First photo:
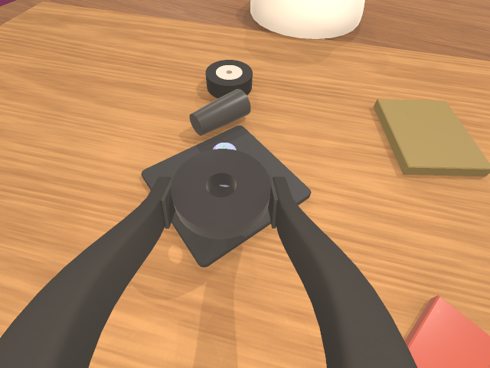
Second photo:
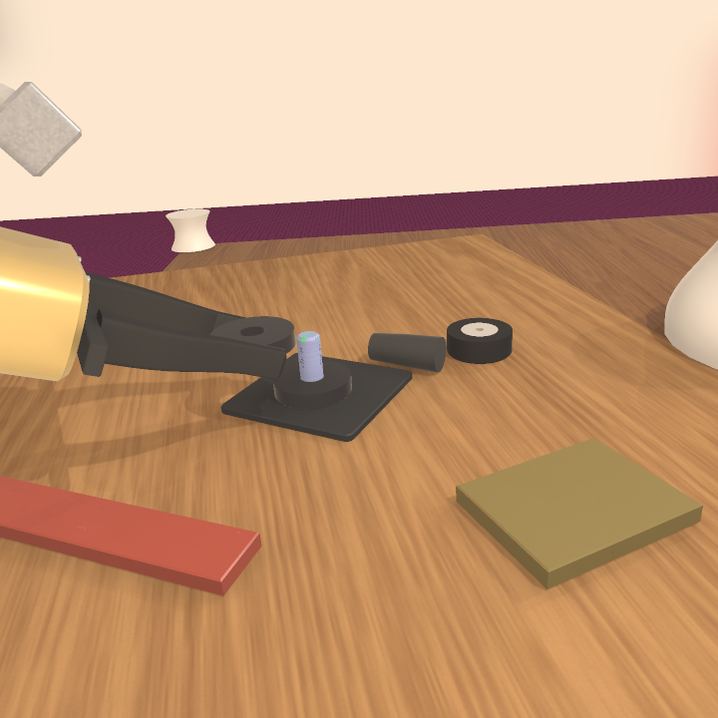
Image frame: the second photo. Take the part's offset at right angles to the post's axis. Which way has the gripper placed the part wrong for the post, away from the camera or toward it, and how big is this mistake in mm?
Toward the camera, 8.4 mm.
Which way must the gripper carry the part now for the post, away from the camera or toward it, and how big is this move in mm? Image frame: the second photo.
Away from the camera, 8.4 mm.
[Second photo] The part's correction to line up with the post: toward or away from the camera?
Away
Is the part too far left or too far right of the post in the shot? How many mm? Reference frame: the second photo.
Left, 26.0 mm
